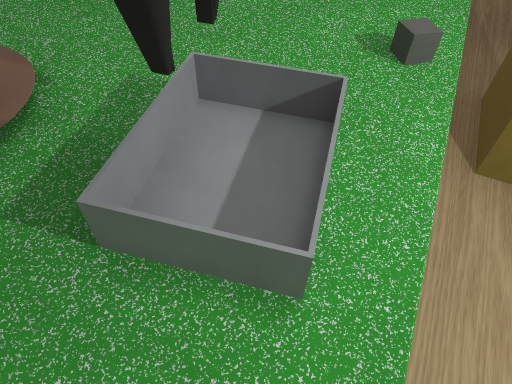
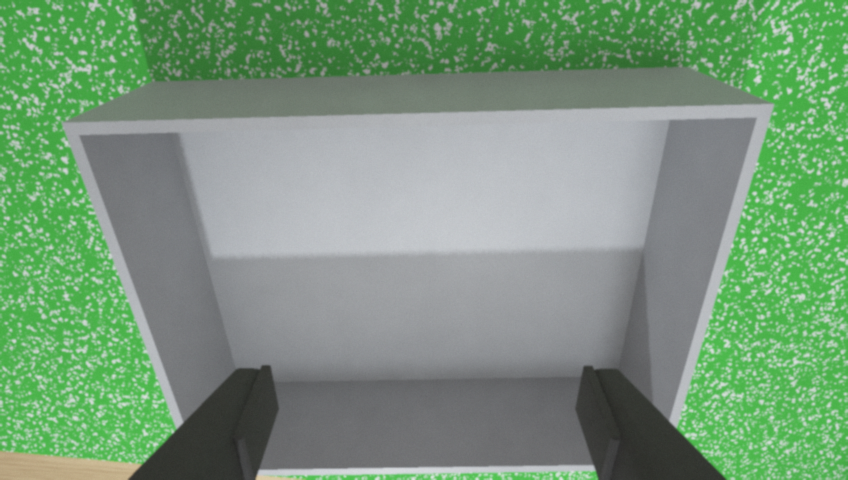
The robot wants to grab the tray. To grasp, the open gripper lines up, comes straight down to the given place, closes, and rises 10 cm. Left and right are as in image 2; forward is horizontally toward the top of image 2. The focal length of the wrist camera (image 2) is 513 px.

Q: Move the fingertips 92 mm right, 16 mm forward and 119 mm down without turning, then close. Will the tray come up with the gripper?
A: Yes
